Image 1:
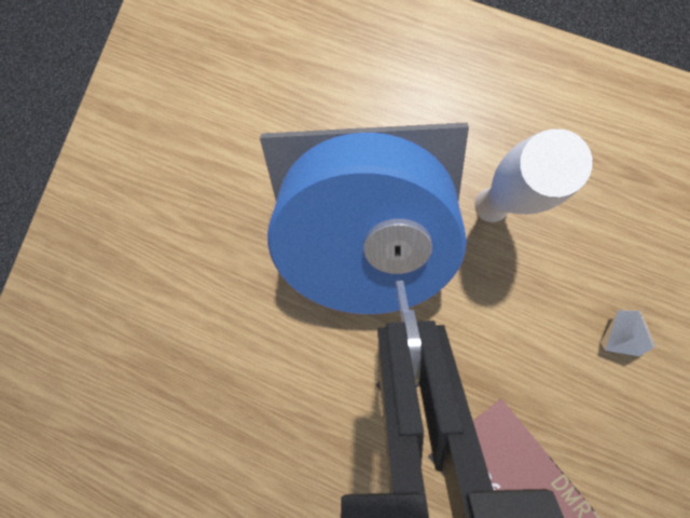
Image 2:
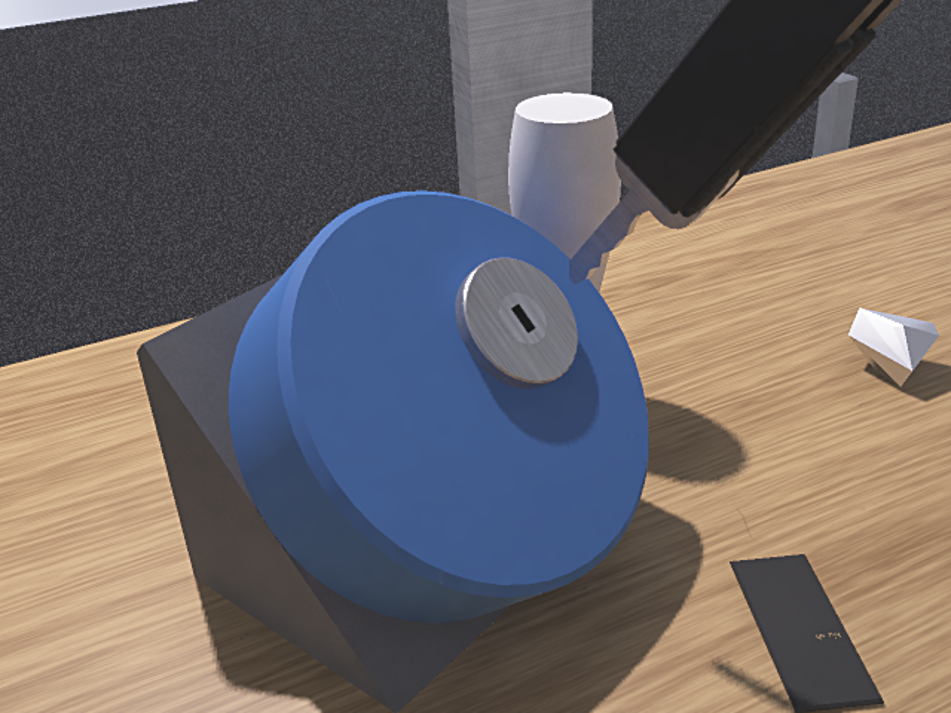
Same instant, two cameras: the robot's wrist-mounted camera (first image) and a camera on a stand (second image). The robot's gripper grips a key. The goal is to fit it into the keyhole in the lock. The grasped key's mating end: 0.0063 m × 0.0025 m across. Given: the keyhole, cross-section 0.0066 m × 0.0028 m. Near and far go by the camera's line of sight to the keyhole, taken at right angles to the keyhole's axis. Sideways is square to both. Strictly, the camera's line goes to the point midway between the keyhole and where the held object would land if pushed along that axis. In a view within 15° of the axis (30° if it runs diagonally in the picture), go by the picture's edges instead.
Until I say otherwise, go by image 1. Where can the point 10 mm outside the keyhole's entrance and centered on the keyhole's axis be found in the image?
(398, 266)
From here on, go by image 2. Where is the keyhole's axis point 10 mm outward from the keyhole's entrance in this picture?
(549, 299)
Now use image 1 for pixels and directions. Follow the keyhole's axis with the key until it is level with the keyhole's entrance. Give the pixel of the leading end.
(397, 250)
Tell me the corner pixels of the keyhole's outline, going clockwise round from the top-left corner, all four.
(394, 245), (400, 245), (400, 256), (394, 256)
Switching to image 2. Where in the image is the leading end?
(575, 279)
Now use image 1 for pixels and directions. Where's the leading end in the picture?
(399, 282)
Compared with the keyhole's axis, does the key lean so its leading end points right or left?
Left
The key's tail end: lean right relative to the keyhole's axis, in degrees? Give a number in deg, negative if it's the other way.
+5
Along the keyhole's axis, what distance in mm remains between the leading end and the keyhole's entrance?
19.2 mm
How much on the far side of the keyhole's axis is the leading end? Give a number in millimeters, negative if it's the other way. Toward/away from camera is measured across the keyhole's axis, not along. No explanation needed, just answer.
-0.1
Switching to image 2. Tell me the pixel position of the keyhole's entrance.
(523, 318)
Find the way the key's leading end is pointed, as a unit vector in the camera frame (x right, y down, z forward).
[-0.46, 0.55, 0.70]
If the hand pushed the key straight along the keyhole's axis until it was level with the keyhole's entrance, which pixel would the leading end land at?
(523, 317)
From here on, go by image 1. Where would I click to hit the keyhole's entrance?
(397, 250)
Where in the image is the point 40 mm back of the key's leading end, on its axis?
(412, 358)
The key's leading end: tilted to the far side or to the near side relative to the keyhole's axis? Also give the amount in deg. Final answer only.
Far side, 10 deg
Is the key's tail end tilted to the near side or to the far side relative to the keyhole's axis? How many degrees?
Near side, 10 deg
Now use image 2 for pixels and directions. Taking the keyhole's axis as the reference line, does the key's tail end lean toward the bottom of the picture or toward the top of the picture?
Up
